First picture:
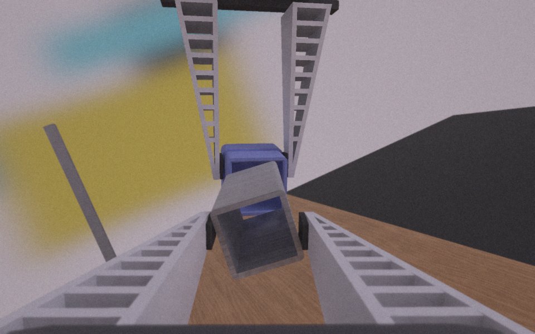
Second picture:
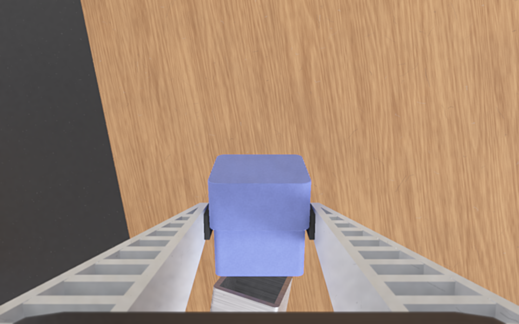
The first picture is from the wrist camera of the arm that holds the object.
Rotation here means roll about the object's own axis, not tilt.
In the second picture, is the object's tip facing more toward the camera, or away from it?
Toward
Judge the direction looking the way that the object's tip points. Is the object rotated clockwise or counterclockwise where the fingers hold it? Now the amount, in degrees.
18 deg counterclockwise
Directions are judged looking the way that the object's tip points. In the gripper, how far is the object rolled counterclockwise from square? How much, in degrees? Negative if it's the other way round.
18
